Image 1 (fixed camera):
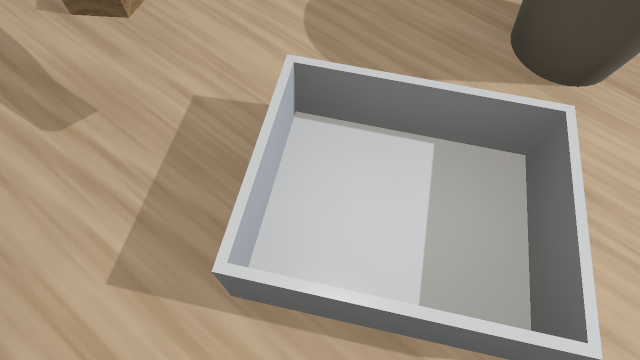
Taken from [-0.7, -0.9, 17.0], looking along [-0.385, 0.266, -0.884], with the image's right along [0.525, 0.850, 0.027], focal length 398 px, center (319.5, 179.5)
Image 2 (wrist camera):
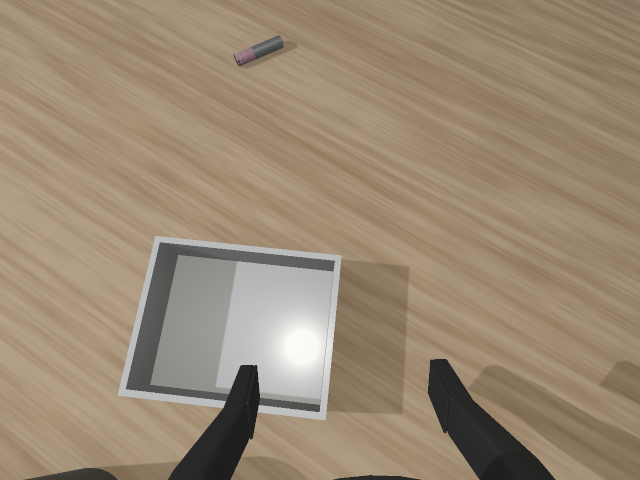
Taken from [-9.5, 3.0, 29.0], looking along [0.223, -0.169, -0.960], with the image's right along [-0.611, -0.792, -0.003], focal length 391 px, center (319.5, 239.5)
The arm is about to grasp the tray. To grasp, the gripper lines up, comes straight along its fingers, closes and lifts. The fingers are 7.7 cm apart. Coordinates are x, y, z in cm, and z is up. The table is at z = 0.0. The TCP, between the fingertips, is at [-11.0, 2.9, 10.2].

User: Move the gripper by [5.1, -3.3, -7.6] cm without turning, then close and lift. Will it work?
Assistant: Yes

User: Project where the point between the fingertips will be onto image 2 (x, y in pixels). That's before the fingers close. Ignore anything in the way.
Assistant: [327, 278]

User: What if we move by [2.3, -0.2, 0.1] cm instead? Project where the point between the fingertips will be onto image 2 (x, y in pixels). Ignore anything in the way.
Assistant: [315, 334]

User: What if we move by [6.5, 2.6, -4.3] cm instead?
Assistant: [236, 309]
